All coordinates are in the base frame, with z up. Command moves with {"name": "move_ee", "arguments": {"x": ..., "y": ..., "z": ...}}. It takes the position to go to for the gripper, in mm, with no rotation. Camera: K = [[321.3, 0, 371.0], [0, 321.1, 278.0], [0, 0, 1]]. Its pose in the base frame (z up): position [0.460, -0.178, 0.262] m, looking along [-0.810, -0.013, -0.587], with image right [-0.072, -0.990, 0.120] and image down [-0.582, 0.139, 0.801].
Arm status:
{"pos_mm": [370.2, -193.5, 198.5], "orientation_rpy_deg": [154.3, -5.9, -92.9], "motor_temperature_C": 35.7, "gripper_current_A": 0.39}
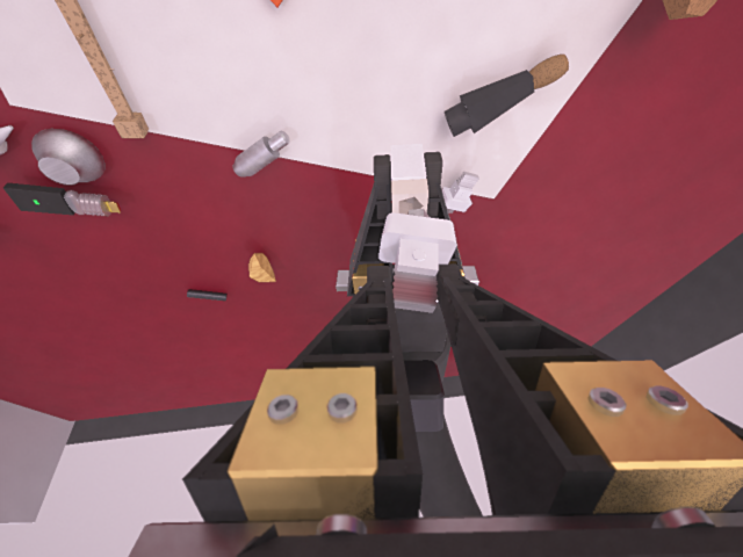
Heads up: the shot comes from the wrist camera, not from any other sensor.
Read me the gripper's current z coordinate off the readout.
198.5
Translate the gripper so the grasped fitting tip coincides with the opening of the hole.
{"name": "move_ee", "arguments": {"x": 364.8, "y": -192.9, "z": 186.9}}
